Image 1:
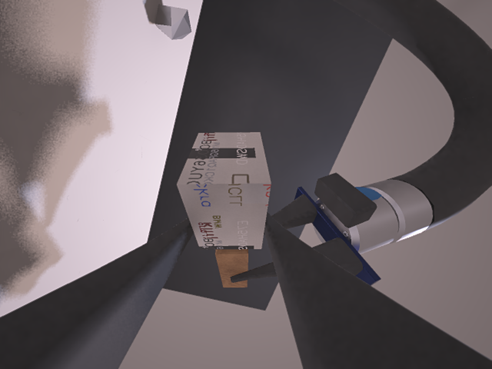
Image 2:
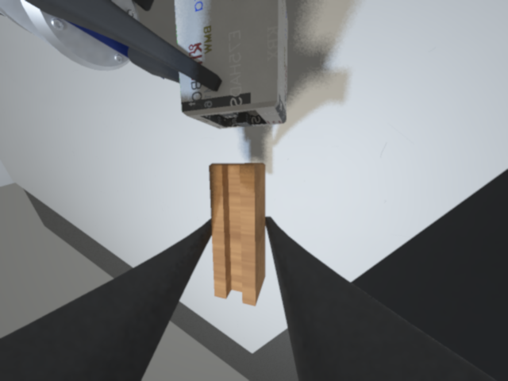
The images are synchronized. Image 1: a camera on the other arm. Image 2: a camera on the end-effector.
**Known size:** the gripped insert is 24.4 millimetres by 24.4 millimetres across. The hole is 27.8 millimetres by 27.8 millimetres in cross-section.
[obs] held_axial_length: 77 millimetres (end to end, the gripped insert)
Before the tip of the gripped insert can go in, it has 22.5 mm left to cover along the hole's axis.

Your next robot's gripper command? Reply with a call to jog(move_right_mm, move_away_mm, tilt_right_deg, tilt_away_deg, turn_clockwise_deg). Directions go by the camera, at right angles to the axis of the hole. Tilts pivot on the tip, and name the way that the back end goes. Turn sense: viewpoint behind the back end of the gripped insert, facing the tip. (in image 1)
jog(1.5, -0.3, 0, 0, 0)

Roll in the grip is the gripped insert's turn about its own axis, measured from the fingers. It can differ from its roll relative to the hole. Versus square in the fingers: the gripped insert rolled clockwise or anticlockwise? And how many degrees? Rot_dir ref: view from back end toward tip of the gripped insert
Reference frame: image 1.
17° anticlockwise
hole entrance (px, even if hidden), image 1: (233, 221)
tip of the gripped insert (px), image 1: (232, 237)
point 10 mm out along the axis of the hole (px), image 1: (233, 229)
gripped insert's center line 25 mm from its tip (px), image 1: (233, 252)
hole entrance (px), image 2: (237, 120)
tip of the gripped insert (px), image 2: (239, 163)
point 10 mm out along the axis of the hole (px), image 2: (237, 139)
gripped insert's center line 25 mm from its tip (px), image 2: (240, 206)
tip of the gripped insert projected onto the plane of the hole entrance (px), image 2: (238, 120)
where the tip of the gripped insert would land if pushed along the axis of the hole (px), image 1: (230, 220)

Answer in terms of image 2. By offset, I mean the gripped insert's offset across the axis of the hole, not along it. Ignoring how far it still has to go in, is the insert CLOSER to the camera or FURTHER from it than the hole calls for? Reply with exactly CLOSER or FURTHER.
FURTHER

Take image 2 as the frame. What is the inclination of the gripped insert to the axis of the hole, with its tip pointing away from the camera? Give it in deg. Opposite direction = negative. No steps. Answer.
0
